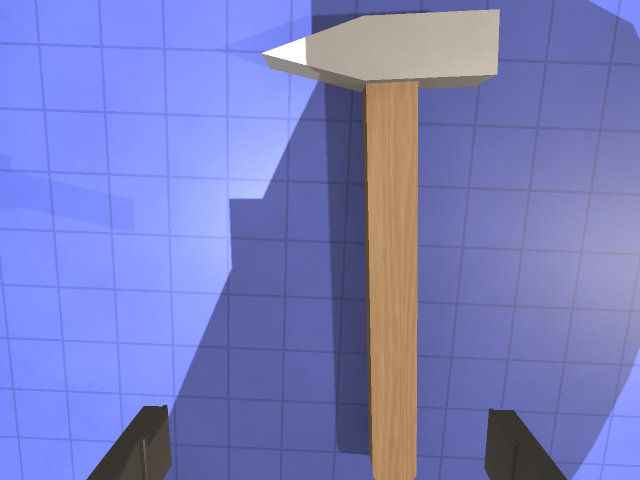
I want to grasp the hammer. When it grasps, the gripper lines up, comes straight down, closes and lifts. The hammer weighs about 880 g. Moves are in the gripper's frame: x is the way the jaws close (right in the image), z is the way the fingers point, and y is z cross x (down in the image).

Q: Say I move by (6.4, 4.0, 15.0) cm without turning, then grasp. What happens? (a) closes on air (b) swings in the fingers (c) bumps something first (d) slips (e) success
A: b
